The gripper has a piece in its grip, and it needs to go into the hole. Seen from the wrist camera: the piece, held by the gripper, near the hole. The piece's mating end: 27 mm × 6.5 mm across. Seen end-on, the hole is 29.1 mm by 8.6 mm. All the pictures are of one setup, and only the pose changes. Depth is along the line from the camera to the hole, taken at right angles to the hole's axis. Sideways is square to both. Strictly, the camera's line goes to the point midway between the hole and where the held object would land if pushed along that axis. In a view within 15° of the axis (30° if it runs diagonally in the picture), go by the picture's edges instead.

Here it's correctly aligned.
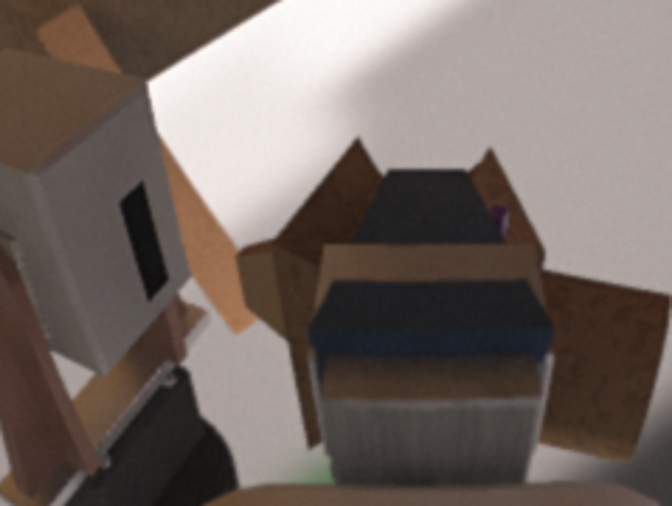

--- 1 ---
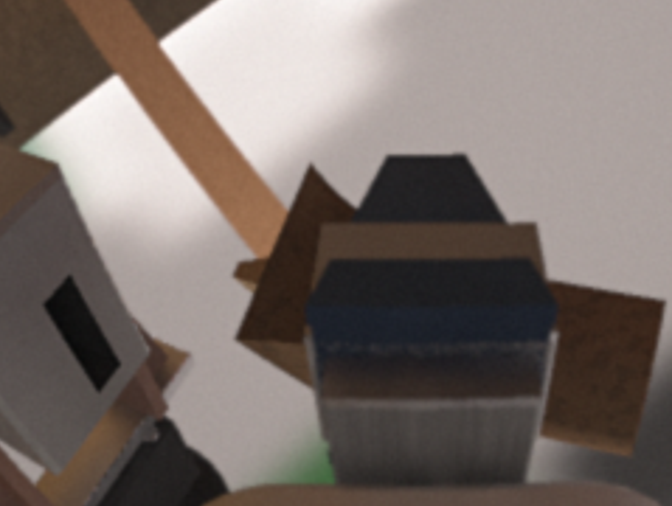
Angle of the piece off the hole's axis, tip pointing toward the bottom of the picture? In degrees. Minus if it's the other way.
0.1

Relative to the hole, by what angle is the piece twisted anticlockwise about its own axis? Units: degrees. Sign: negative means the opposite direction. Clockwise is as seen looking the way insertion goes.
21.5

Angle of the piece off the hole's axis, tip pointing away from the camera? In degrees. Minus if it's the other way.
2.7

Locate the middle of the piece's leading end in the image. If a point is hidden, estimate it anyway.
(250, 281)

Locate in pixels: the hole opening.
(84, 337)

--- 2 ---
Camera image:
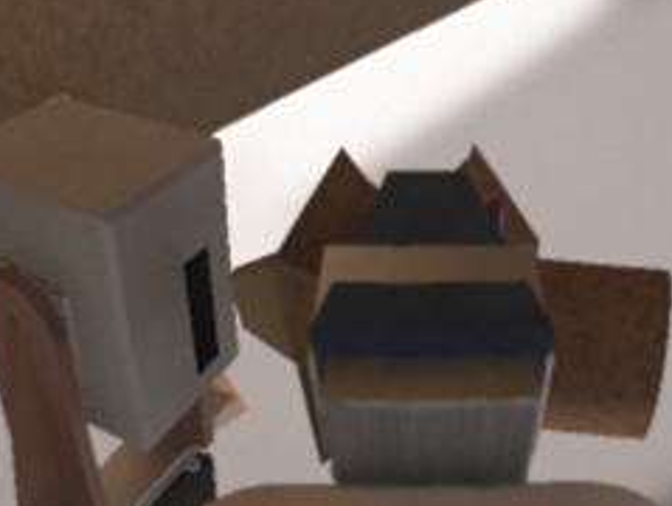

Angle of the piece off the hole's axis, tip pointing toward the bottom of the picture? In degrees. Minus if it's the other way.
6.5

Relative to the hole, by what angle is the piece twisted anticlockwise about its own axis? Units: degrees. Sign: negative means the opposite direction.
9.4

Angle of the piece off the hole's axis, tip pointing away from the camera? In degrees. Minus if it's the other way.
-2.1

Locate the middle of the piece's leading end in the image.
(238, 297)

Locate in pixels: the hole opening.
(202, 313)
